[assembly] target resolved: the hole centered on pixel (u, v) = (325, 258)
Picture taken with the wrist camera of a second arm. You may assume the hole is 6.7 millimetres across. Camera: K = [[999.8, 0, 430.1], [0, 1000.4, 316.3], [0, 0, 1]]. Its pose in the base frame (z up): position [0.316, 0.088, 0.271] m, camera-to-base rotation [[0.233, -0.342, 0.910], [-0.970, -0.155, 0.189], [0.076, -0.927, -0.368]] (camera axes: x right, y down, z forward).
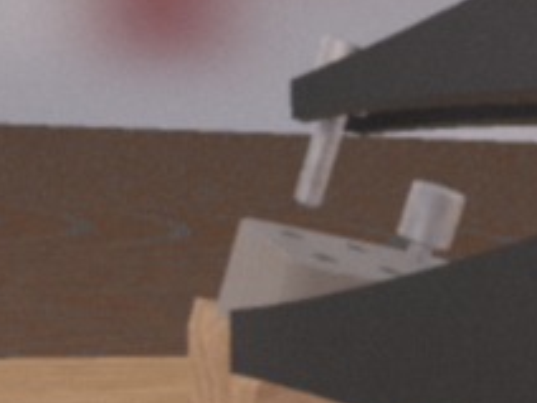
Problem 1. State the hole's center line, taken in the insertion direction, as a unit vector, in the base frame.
[-0.19, 0.20, -0.96]
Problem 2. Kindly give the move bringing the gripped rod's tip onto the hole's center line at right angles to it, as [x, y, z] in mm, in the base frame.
[-4.1, -9.0, -1.0]
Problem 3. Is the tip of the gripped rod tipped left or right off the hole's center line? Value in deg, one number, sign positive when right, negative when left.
0
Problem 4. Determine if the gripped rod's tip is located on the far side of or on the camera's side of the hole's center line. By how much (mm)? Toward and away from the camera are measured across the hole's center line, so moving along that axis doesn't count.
Unclear from this view: somewhere between 3.0 mm to the camera's side and 9.0 mm to the far side. I'd look again from closer, or from another side.
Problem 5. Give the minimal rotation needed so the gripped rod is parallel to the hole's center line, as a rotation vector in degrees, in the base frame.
[0, 0, 0]
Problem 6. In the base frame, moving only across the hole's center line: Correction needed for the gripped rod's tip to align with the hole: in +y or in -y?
-y
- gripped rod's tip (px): [306, 204]
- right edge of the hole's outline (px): [340, 262]
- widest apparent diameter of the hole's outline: 30 px
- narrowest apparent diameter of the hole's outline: 6 px
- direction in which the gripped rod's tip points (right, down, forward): [-0.31, 0.93, 0.21]
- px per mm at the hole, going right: 4.5
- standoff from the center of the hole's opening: 9.4 mm
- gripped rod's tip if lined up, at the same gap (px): [338, 218]
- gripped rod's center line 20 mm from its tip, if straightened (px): [331, 119]
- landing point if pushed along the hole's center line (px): [294, 243]
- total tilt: 0°
